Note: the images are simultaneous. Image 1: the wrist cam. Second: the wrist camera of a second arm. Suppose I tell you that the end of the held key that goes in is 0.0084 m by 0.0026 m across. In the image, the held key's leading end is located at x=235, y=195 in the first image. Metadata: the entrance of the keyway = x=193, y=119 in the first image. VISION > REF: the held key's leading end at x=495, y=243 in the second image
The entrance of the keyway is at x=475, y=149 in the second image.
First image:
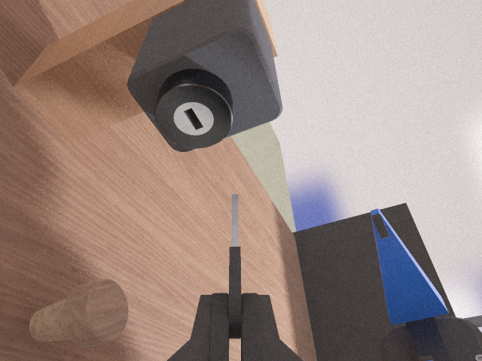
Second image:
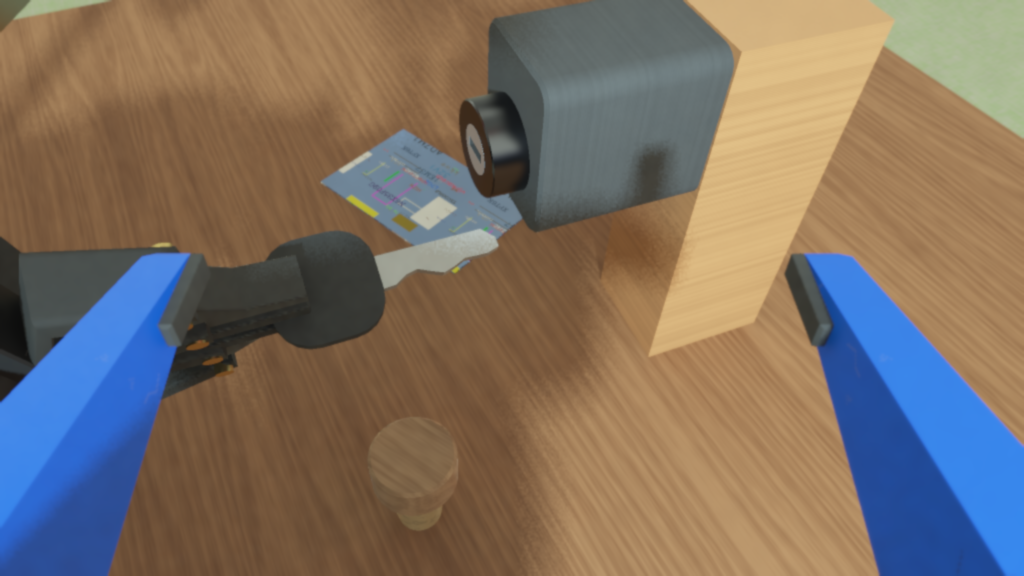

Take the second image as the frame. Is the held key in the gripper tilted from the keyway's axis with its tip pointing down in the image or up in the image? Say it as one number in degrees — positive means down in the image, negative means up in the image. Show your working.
Tip at x=495, y=243
30 mm back along its center line: x=377, y=274
If it were straight, that would be at x=377, y=274
The difference has a component of 0.3 px down in the image
At about 4.22 px/mm, that's 0.3 / 4.22 = 0.1 mm
Its tail end leans asin(0.1 / 30) = 0° that way
Answer: 0
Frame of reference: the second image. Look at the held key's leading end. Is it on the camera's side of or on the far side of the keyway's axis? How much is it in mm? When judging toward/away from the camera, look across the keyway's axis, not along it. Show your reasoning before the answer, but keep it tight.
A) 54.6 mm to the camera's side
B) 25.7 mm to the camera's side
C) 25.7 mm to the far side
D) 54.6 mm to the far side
The second image: tip at x=495, y=243, keyway at x=475, y=149
The first image: tip at x=235, y=195, keyway at x=193, y=119
Let g be the gap along the axis, d the offset away from the second image's camera, and s the offset downward in the second image
s ≈ 24.9 mm
In the second image it looks 0.2 mm out along the axis: 0.96 g + 0.27 d - 0.02 s = 0.2
In the first image it looks 20.5 mm across the axis (right is positive): -0.98 d - 0.19 s = 20.5
Solving: g = 8.0 mm, d = -25.7 mm
Answer: B
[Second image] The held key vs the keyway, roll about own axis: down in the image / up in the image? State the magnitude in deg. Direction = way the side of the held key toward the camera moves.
24 degrees down
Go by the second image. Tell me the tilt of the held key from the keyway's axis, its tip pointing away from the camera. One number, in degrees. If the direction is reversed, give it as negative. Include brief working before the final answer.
If it were straight, the held key would be seen about 75° from end-on
It's seen about 75° from end-on
Its tail end leans 75 - 75 = 0°
Answer: 0
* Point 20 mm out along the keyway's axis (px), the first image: x=189, y=155
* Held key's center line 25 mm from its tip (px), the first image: x=235, y=246
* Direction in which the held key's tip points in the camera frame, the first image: [0.00, -0.72, 0.70]
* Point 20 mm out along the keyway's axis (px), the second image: x=406, y=165
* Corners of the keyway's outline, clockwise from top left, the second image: x=469, y=135, x=480, y=155, x=480, y=164, x=469, y=144
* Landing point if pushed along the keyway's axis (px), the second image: x=524, y=235
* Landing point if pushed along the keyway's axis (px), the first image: x=234, y=182
